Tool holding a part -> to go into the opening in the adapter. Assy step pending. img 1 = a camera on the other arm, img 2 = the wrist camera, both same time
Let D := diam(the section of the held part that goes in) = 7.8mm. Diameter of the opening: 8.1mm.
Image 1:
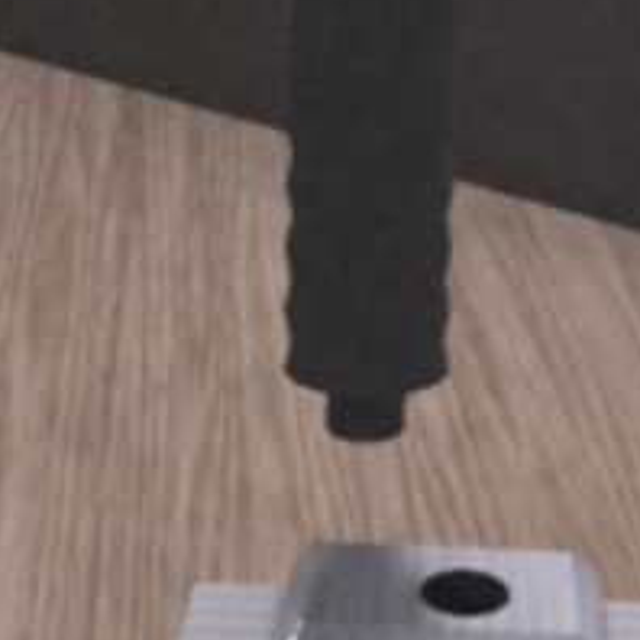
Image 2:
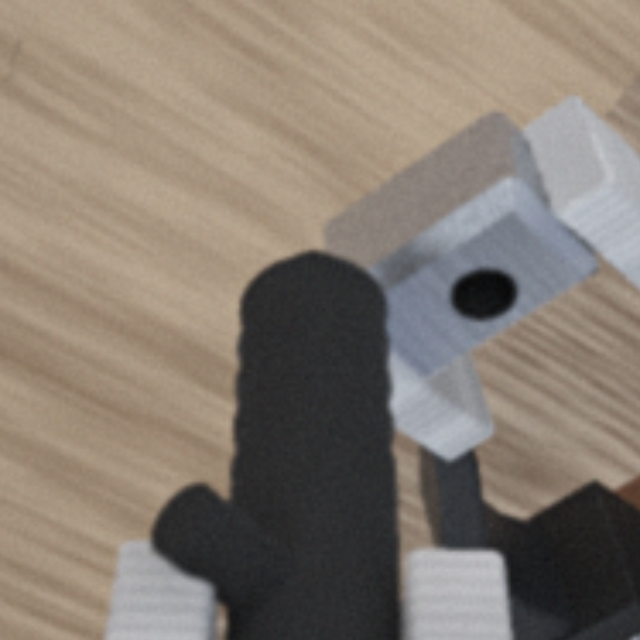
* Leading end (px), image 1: (365, 428)
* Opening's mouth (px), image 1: (465, 592)
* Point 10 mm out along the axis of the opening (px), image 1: (470, 486)
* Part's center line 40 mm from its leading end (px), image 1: (373, 18)
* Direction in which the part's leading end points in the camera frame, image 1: [-0.03, 0.98, 0.21]
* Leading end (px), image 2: (313, 277)
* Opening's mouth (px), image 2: (484, 294)
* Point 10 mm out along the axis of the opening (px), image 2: (495, 352)
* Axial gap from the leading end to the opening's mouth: 6 mm
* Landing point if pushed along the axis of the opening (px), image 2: (311, 243)
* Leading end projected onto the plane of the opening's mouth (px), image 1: (363, 485)

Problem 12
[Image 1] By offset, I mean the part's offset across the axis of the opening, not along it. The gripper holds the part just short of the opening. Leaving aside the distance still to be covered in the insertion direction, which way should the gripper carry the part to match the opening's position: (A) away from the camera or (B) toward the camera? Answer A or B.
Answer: B

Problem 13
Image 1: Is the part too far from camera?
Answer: Yes

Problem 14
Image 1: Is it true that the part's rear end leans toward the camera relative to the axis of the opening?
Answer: No

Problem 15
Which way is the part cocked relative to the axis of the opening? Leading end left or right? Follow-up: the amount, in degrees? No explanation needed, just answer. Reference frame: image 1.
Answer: Right, 1°

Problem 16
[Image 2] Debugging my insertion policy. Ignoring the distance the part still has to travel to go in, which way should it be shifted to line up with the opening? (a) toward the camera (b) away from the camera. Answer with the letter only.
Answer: b

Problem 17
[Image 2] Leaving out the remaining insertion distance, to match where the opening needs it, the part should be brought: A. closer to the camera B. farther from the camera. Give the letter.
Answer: B

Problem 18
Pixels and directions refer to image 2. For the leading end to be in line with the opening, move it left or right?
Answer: Right
